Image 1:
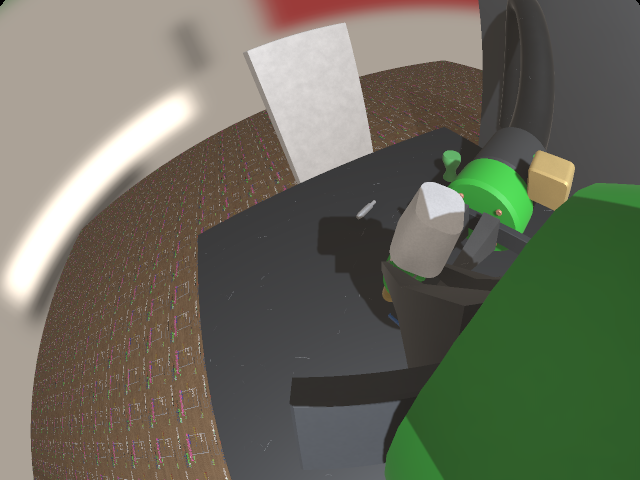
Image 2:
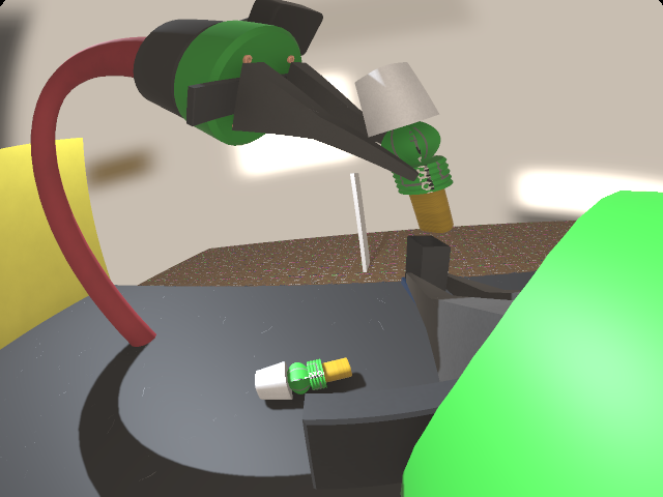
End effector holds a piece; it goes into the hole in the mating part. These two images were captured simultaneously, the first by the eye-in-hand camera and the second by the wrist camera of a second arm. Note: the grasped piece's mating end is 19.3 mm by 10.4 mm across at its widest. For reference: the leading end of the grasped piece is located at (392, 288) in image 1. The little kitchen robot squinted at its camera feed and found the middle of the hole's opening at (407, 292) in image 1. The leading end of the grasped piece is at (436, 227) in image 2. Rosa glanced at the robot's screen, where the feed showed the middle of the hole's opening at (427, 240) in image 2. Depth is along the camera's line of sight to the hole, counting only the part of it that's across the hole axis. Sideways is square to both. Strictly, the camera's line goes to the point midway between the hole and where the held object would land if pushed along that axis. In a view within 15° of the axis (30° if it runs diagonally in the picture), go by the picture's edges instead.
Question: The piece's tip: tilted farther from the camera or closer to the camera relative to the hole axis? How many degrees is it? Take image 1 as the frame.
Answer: farther, 13°

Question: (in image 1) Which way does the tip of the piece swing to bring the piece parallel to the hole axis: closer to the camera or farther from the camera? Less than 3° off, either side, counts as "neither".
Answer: closer

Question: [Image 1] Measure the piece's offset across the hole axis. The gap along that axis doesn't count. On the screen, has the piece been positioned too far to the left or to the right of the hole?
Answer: It has been positioned too far to the left.

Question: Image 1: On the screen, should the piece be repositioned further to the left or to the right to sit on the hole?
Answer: It should be repositioned further to the right.

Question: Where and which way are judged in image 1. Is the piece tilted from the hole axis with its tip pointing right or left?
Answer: left

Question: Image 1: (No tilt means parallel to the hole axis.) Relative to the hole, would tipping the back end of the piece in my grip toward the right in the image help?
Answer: No

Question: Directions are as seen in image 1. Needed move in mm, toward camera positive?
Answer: 1.3 mm

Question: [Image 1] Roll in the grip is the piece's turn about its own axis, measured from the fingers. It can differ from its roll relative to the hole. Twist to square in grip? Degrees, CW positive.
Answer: -26°

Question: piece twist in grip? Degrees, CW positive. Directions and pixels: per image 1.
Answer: +26°

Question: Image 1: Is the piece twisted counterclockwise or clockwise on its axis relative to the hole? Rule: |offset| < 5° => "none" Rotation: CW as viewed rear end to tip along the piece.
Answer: counterclockwise

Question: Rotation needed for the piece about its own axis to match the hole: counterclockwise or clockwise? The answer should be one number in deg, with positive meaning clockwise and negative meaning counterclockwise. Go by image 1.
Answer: 29
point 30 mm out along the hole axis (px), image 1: (403, 261)
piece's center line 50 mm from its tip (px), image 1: (420, 243)
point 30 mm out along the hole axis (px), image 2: (430, 174)
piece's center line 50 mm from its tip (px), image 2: (403, 125)
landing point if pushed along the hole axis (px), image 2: (435, 237)
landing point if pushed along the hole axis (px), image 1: (393, 292)

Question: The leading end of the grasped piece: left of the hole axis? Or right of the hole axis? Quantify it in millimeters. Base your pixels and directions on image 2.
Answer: right, 3.7 mm

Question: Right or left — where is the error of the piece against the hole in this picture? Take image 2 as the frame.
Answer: Right

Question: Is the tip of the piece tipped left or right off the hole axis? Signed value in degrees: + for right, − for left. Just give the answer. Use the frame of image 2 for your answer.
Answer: 17

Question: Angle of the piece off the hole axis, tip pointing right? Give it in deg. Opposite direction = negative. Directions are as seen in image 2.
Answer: 17
